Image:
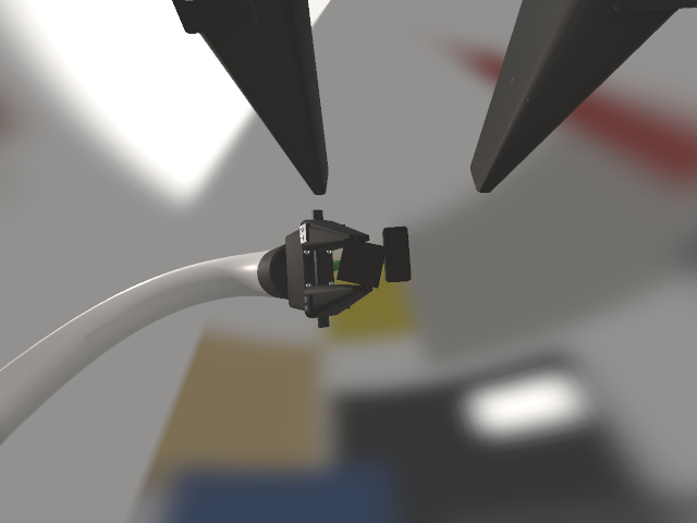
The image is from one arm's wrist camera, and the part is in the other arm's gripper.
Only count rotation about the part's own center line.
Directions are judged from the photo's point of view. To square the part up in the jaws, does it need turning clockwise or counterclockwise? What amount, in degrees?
15° counterclockwise
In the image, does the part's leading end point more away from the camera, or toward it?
Toward
